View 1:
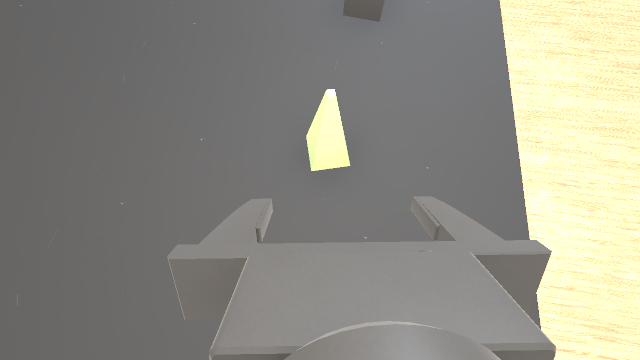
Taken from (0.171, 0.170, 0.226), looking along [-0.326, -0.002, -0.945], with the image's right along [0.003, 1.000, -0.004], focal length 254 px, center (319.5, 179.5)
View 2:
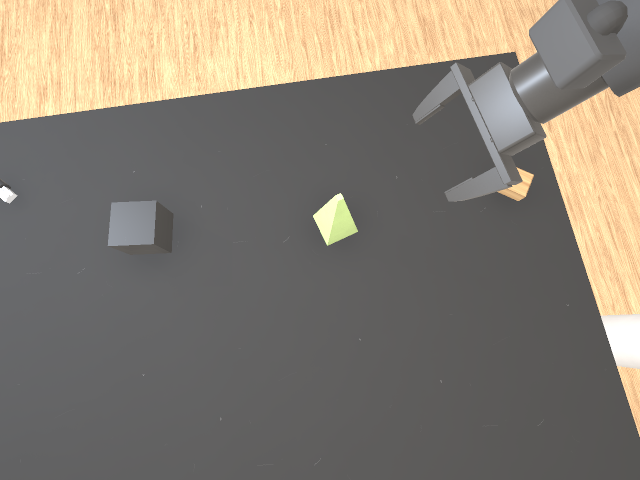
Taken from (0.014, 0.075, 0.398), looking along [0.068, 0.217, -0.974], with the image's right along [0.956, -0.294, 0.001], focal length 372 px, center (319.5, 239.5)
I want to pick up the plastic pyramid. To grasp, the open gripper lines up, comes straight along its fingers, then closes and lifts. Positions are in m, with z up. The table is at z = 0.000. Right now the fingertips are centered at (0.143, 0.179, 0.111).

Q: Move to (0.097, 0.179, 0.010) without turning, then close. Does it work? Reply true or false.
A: false

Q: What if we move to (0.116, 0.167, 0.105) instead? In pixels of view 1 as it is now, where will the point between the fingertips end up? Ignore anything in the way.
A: (315, 156)

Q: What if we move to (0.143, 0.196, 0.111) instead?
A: (377, 203)

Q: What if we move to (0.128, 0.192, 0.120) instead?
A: (369, 166)

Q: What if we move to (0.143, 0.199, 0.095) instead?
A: (377, 211)
